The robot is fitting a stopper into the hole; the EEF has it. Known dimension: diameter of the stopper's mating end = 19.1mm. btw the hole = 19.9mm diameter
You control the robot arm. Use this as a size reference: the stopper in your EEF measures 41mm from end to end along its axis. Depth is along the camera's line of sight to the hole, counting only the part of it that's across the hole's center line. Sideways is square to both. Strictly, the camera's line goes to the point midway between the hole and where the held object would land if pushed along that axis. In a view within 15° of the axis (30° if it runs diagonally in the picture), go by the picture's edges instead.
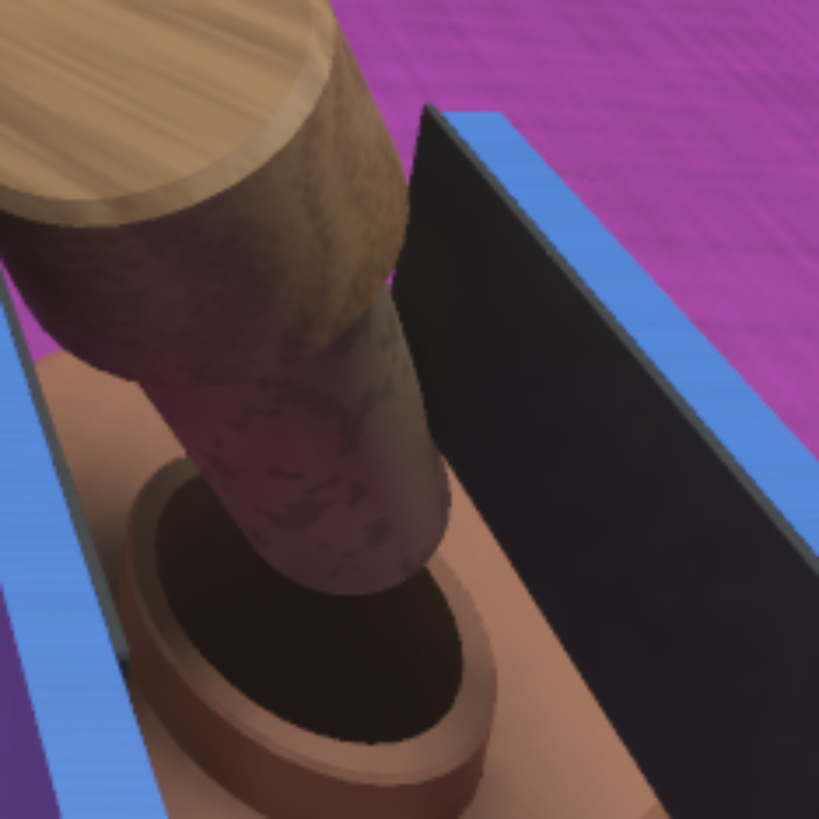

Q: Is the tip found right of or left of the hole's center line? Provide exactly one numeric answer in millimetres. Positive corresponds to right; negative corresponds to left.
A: 1.0
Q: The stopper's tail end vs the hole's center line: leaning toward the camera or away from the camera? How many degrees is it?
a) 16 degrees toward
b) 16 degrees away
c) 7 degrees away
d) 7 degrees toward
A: a
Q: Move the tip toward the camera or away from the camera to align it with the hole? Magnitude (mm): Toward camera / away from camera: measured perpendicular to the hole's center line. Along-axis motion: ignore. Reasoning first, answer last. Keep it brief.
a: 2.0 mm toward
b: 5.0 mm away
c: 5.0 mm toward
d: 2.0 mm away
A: Tip at (337, 485), hole at (303, 591)
Gap along the axis ≈ 5.1 mm
Pushed straight in, it lands at (327, 542)
Its miss has a component of 57.5 px away from the camera
Scale that way ≈ 11.51 px/mm
Offset = 57.5 / 11.51 = 5.0 mm
So: c
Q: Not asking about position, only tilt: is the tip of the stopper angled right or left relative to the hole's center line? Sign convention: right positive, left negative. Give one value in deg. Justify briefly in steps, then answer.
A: Tip at (337, 485)
30 mm back along its center line: (179, 172)
If it were straight, that would be at (399, 125)
The difference has a component of 206.2 px left
At about 16.92 px/mm, that's 206.2 / 16.92 = 12.2 mm
Its tail end leans asin(12.2 / 30) = 24° that way, so its tip points right
So: 24
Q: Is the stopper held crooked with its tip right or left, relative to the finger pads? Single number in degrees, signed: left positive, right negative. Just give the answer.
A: -29
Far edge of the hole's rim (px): (322, 483)
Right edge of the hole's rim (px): (463, 669)
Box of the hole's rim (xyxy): [155, 466, 462, 743]
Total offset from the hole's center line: 5.1 mm
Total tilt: 29 degrees
